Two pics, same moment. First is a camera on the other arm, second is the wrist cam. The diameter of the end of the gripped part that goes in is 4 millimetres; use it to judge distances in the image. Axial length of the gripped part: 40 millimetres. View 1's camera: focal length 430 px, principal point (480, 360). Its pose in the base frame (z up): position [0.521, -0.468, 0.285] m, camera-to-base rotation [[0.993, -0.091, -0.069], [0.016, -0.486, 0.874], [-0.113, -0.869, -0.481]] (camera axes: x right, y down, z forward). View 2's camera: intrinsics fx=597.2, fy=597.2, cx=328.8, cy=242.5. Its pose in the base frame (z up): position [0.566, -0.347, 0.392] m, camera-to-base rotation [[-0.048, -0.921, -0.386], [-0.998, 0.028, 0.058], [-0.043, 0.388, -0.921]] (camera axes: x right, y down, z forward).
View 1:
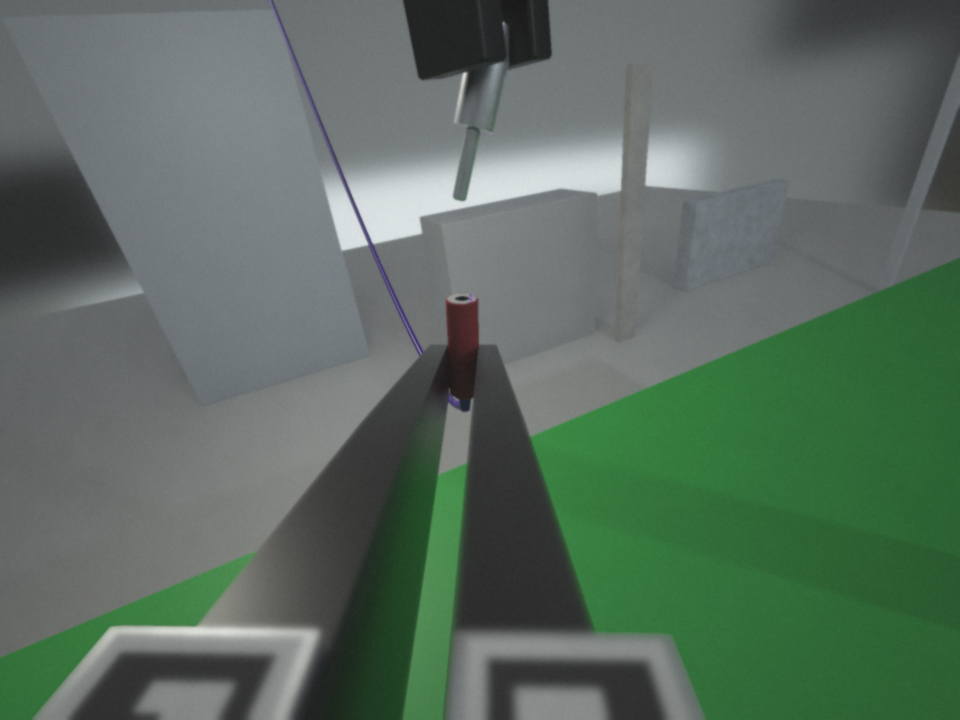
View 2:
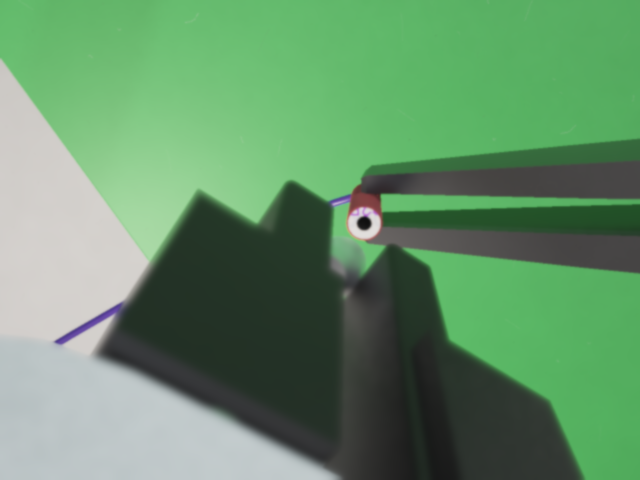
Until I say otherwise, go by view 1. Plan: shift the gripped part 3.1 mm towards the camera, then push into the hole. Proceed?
Not yet. Swing the gripped part's tail end 14.0 degrees left and 2.1 degrees towards the camera, pivoting on its tip. Then make that move, and guide it straight in.
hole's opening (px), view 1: (461, 298)
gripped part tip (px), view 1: (458, 200)
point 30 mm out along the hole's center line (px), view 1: (458, 191)
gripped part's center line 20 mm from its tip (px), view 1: (475, 119)
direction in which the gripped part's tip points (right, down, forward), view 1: [-0.23, 0.88, 0.41]
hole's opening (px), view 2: (364, 223)
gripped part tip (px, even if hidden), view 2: (348, 255)
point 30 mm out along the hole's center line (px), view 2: (362, 258)
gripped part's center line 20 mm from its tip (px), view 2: (338, 263)
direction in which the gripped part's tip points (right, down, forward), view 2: [0.13, -0.05, 0.99]
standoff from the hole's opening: 27.3 mm
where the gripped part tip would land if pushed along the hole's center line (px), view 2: (352, 224)
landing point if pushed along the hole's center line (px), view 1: (461, 295)
